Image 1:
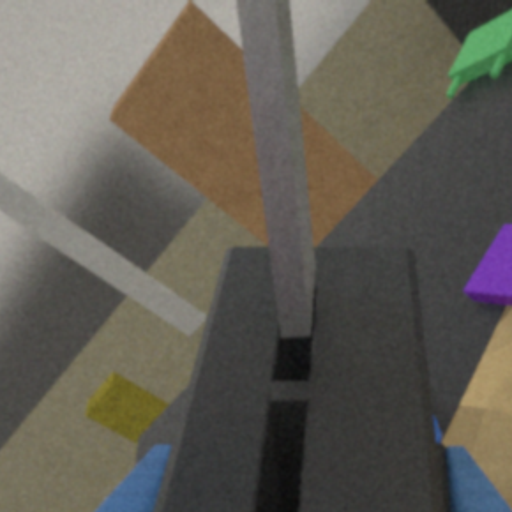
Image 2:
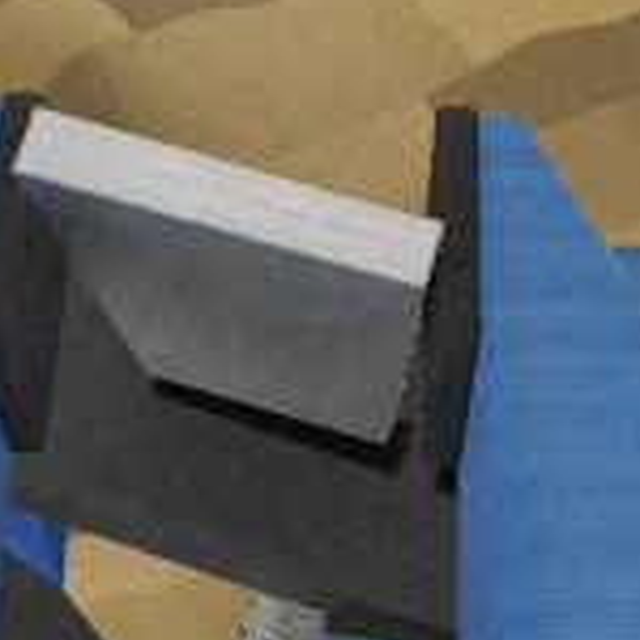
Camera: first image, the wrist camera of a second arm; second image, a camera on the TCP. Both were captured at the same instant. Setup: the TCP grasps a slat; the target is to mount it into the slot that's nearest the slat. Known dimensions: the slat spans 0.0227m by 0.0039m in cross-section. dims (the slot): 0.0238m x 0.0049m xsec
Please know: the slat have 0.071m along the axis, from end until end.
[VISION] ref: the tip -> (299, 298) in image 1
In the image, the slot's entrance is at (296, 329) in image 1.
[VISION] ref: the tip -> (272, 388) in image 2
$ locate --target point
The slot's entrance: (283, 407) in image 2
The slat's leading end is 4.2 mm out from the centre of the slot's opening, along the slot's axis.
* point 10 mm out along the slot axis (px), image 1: (292, 268)
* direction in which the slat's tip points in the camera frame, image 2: [0.00, 0.31, 0.95]
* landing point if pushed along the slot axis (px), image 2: (268, 396)
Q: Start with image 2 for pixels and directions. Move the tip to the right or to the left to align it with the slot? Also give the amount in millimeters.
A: right, 1.3 mm
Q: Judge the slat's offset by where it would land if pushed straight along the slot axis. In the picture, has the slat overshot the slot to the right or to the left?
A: It has overshot to the left.
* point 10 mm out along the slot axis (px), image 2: (292, 389)
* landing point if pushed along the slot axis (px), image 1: (301, 323)
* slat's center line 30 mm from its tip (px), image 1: (273, 66)
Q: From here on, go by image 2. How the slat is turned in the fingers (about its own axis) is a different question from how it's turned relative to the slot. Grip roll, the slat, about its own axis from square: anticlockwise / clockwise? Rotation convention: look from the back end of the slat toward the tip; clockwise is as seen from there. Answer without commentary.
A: clockwise
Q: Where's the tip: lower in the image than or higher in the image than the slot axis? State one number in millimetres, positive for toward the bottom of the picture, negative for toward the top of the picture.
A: -1.0
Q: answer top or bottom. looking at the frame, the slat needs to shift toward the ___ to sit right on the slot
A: bottom
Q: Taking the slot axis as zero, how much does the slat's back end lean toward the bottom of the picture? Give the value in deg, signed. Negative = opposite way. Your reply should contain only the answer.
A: 1
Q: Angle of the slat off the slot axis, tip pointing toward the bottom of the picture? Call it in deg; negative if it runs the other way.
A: -1
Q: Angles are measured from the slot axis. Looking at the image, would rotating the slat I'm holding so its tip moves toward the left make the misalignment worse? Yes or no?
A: No
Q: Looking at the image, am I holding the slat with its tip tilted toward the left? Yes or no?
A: No
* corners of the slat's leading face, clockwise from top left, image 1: (290, 267), (315, 265), (310, 336), (281, 338)
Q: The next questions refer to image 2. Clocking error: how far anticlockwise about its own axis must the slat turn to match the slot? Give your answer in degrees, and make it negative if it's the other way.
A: -1
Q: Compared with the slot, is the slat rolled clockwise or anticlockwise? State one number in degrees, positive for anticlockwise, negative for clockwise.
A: 1
